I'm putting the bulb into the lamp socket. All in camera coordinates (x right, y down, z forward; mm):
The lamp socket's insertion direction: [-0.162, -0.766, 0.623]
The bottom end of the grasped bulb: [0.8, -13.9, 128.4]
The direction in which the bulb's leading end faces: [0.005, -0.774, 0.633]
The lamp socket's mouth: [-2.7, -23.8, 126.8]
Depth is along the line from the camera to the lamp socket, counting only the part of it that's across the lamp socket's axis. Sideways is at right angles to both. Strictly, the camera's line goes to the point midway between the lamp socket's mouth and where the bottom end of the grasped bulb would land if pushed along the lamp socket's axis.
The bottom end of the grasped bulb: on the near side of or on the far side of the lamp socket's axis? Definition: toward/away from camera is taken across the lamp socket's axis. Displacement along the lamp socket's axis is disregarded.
far side

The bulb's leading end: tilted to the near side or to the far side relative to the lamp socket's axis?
far side

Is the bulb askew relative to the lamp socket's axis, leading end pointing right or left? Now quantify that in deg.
9.5° right

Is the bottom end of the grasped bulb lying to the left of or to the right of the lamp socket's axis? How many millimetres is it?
1.2 mm right
